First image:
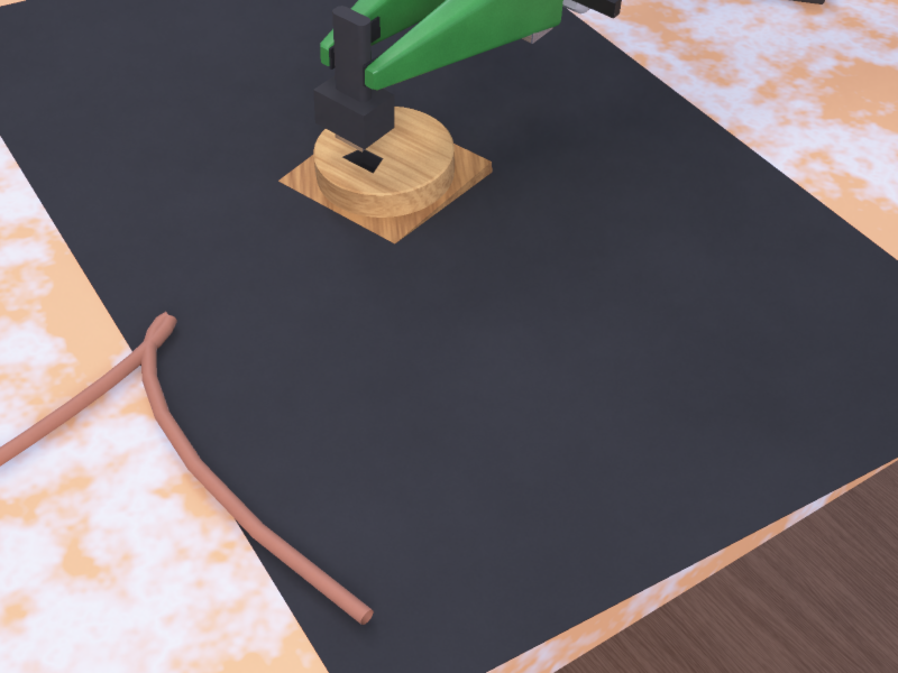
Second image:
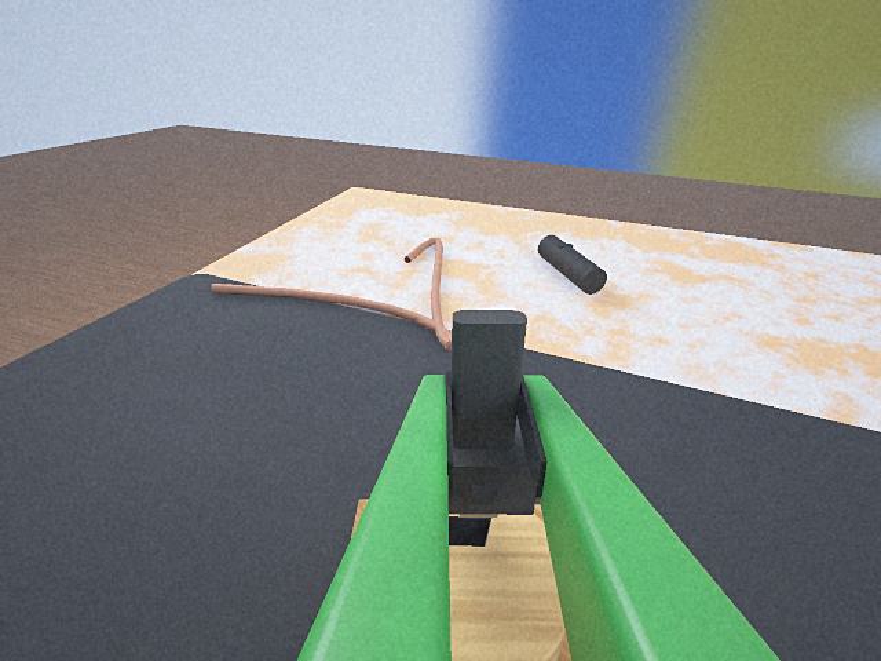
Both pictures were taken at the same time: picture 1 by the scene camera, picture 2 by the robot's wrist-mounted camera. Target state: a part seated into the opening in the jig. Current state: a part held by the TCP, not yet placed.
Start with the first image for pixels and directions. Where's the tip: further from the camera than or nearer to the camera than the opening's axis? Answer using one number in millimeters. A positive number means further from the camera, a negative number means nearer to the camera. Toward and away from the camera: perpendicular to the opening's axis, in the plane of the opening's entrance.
+1.7
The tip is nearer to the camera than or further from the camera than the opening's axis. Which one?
further
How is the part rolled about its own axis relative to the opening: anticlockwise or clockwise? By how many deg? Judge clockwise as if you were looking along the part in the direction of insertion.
0°
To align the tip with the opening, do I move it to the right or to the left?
right
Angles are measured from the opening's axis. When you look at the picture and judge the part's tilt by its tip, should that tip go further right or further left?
The tip should go further right.
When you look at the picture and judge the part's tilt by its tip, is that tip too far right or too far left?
The tip is too far left.
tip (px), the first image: [355, 140]
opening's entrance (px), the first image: [365, 159]
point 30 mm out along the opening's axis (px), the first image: [360, 103]
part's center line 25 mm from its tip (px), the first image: [353, 93]
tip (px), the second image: [477, 506]
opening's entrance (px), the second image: [463, 530]
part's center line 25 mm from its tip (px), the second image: [481, 441]
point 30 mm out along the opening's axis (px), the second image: [470, 454]
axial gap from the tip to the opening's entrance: 9.2 mm
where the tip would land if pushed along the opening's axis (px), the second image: [475, 527]
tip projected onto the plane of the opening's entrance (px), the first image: [356, 157]
